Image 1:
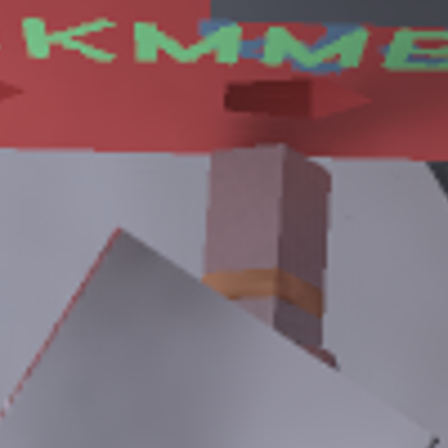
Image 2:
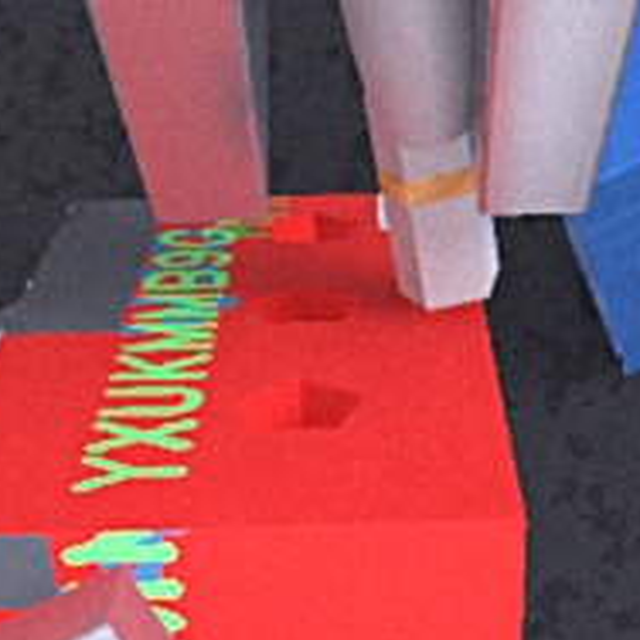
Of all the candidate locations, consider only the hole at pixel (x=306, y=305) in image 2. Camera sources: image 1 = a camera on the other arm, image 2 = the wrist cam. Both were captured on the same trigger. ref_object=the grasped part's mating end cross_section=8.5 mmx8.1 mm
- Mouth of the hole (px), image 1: (291, 98)
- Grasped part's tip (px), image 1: (266, 167)
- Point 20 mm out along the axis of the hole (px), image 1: (284, 427)
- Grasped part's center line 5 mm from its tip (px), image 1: (261, 239)
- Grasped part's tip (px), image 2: (451, 289)
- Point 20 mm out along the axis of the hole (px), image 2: (290, 40)
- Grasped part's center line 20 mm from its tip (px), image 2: (411, 26)
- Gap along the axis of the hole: 1.3 mm
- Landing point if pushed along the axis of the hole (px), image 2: (451, 305)
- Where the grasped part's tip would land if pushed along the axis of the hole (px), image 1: (266, 147)
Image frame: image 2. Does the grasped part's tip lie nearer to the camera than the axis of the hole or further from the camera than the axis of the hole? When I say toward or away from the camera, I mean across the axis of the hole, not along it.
Nearer
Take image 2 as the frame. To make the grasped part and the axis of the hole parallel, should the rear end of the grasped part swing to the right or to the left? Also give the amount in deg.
Right, 9°
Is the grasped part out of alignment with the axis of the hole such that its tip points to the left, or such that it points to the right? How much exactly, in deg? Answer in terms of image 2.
Right, 9°
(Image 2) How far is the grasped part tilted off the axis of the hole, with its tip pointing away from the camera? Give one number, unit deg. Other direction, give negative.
3
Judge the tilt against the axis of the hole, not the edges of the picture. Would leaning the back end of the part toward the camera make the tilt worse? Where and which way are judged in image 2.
Yes
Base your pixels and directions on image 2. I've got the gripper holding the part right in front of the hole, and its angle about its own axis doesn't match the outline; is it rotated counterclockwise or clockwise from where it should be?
It's rotated 6° counterclockwise from where it should be.
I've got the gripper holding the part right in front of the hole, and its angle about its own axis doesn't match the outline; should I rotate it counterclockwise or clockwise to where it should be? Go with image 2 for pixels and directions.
Rotate it 6° clockwise.
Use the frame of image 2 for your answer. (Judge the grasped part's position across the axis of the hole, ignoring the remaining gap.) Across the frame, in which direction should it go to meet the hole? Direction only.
left
